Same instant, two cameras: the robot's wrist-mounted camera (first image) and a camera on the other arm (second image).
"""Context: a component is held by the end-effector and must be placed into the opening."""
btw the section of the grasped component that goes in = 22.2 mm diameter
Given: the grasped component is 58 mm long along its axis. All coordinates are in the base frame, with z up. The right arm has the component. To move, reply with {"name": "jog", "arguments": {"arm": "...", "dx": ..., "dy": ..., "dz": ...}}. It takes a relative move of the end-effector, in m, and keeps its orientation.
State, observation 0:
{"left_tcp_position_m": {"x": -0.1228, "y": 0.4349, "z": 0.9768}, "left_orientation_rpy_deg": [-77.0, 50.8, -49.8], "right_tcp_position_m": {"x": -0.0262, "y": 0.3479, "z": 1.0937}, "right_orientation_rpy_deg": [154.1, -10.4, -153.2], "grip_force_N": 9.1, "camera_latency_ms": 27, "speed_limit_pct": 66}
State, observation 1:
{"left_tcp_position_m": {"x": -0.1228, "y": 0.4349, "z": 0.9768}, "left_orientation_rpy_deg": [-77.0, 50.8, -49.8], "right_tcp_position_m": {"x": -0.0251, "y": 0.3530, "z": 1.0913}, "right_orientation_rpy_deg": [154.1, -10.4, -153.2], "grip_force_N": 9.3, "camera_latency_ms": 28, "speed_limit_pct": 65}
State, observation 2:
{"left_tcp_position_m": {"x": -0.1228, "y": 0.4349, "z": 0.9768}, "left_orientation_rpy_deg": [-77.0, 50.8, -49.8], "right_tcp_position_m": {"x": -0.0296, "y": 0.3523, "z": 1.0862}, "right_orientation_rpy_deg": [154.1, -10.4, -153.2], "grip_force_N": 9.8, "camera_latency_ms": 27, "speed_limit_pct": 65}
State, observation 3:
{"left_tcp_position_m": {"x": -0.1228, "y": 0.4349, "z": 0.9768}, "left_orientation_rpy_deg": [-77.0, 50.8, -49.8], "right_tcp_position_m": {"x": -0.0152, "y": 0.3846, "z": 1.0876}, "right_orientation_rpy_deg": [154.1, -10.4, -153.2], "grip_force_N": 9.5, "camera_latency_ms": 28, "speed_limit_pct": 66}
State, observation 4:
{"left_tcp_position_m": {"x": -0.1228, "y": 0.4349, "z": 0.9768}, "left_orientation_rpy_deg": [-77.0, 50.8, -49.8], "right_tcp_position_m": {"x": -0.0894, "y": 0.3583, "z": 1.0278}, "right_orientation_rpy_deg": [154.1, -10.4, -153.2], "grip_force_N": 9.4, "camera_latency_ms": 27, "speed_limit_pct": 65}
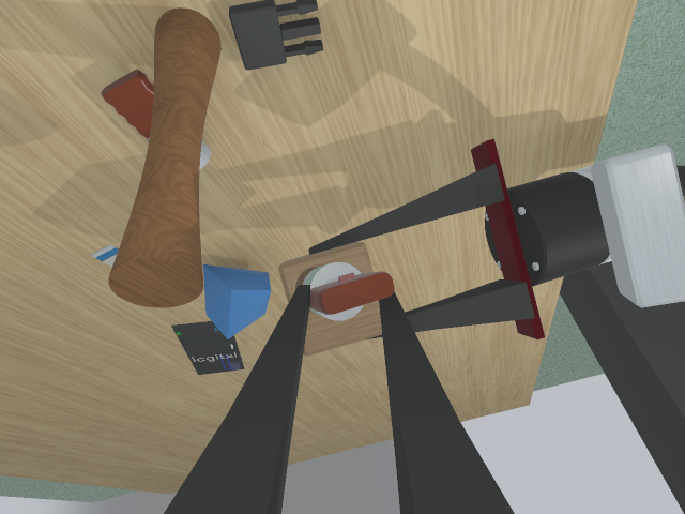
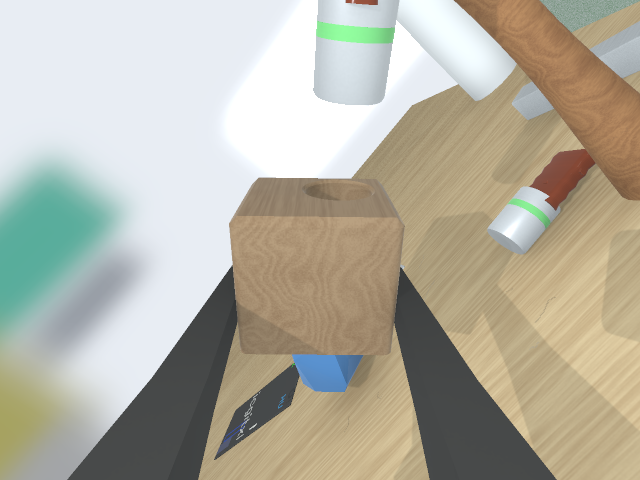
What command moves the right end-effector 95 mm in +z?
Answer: {"name": "jog", "arguments": {"arm": "right", "dx": 0.0000, "dy": 0.0000, "dz": 0.0950}}
